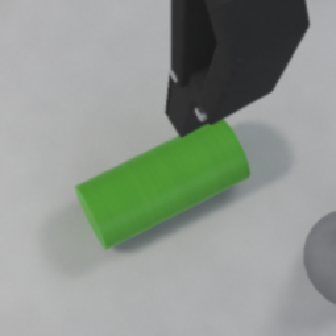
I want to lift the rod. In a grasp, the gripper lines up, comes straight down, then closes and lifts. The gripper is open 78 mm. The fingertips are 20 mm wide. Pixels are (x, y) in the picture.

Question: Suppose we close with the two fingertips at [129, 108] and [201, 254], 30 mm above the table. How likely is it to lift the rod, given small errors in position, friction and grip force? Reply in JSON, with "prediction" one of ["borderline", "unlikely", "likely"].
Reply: {"prediction": "unlikely"}
